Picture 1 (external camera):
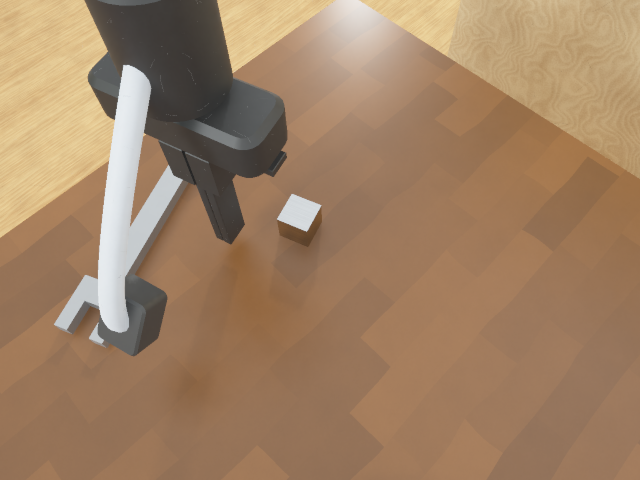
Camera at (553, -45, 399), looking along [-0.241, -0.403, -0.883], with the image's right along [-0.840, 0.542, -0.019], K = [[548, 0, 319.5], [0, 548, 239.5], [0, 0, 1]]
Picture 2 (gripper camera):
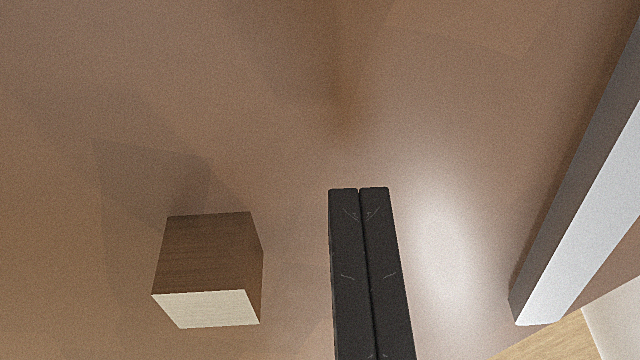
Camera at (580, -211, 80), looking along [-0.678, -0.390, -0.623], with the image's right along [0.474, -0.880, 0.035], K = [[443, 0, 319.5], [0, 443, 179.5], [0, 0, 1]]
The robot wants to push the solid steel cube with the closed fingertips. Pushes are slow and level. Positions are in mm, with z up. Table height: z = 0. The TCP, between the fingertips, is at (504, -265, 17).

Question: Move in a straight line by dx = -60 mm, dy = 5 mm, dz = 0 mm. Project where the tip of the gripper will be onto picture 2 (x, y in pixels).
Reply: (249, 298)

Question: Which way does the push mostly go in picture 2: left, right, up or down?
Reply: left

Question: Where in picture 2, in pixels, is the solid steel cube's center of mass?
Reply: (214, 270)

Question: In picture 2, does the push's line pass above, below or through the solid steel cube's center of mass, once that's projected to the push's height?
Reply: Below it

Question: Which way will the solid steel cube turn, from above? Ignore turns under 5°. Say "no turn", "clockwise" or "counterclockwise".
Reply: clockwise

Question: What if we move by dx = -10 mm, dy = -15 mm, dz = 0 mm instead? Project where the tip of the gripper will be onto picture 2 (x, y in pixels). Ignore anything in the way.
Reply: (381, 244)
